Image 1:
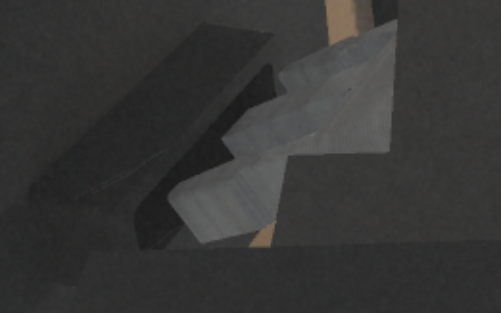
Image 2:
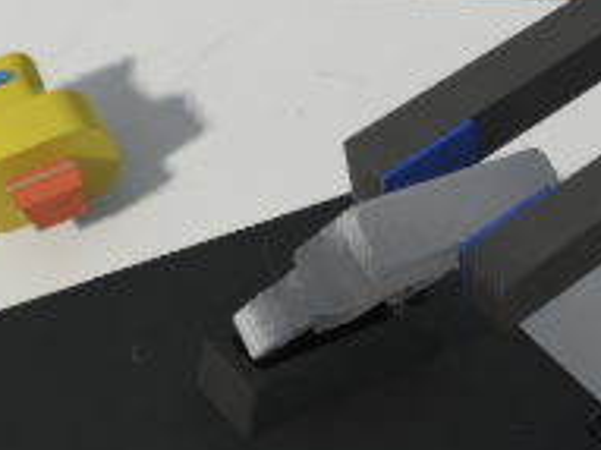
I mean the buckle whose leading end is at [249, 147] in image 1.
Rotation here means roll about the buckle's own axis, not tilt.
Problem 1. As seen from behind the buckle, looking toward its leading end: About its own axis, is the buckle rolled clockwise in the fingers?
no
